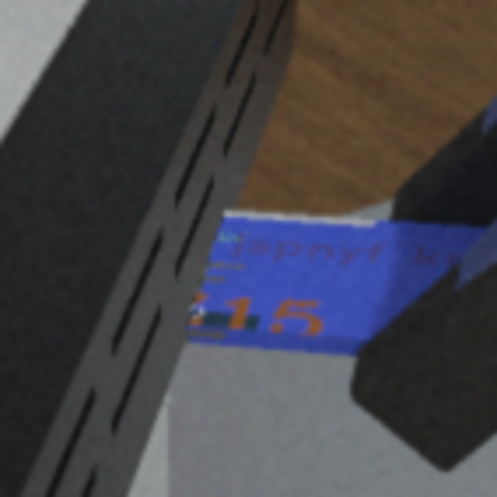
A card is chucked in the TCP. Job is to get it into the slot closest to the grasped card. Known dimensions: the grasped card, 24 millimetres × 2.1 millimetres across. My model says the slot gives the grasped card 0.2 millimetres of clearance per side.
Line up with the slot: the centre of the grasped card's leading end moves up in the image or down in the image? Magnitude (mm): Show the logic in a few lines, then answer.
Leading end at (205, 273), slot at (138, 289)
Gap along the axis ≈ 6.8 mm
Pushed straight in, it lands at (142, 266)
Its miss has a component of 22.8 px up in the image
Scale that way ≈ 9.53 px/mm
Offset = 22.8 / 9.53 = 2.4 mm
So: 2.4 mm down
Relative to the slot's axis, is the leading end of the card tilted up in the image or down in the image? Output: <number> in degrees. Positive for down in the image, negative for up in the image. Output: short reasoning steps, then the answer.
Leading end at (205, 273)
20 mm back along its center line: (399, 287)
If it were straight, that would be at (398, 295)
The difference has a component of 7.7 px up in the image
At about 9.8 px/mm, that's 7.7 / 9.8 = 0.8 mm
Its rear end leans asin(0.8 / 20) = 2° that way, so its leading end points down in the image
So: 2
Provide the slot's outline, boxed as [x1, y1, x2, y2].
[112, 223, 162, 360]
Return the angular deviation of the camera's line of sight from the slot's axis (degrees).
79
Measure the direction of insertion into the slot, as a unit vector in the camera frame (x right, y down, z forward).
[-0.97, -0.12, 0.23]
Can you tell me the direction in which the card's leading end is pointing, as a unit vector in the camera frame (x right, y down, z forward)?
[-0.97, -0.08, 0.23]
